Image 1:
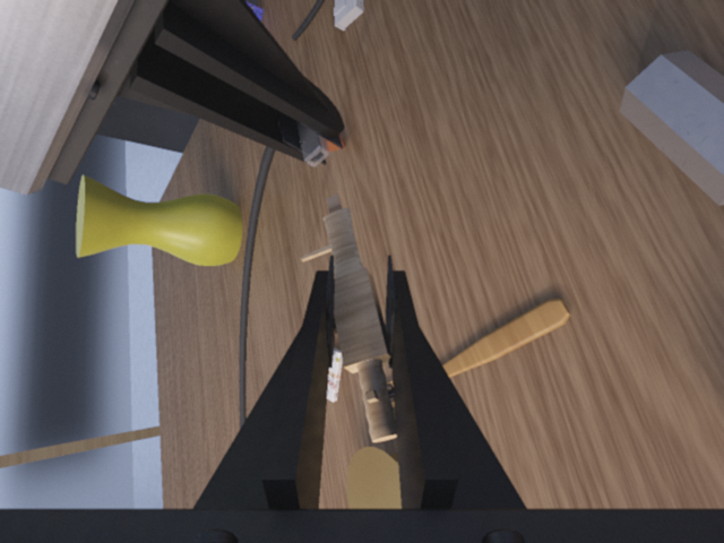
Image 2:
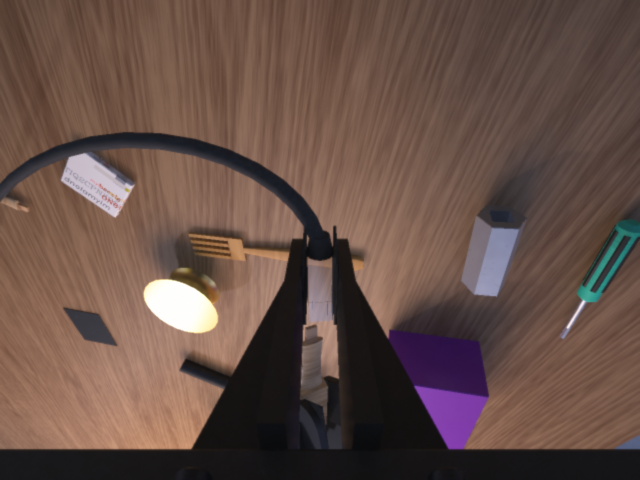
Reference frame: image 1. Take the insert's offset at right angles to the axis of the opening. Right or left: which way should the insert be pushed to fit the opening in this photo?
It should be pushed to the left.
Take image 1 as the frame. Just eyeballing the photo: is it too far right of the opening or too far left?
It's too far right.
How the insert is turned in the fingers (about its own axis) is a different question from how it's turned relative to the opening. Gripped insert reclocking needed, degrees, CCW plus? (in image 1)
-20°
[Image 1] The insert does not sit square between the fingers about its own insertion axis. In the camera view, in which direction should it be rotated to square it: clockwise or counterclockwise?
Clockwise
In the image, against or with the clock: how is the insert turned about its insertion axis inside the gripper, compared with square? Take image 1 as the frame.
against the clock
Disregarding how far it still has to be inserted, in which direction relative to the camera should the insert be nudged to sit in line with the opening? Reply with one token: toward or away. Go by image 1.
toward
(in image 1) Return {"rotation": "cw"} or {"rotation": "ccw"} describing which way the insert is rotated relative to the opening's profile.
{"rotation": "cw"}
